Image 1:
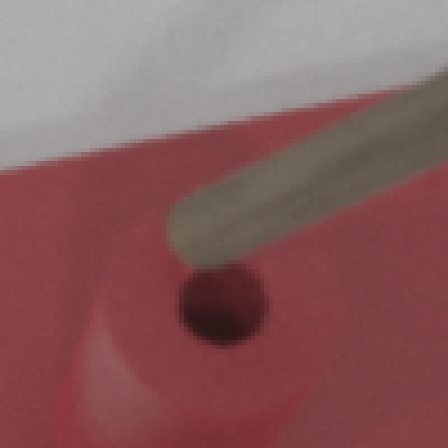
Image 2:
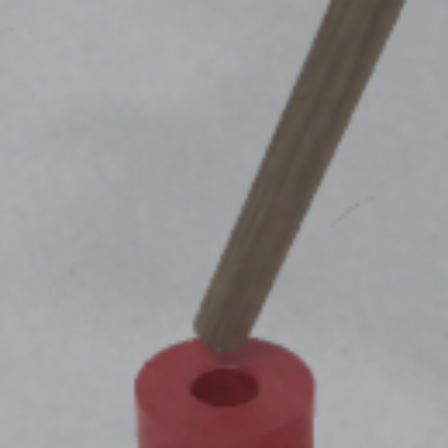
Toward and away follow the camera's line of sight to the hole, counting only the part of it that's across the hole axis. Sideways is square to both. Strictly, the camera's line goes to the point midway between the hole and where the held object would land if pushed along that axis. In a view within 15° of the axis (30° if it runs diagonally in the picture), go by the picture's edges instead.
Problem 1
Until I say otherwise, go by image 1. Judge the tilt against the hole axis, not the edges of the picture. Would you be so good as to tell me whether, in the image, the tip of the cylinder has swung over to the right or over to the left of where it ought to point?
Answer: It has swung 20° over to the left.
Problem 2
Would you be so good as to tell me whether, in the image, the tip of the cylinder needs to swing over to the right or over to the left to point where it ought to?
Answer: It needs to swing 20° over to the right.
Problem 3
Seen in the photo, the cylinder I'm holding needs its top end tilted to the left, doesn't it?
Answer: Yes
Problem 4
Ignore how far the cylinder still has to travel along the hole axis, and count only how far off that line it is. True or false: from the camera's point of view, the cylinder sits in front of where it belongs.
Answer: False
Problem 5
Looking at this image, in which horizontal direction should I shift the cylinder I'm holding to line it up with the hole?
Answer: To the right.
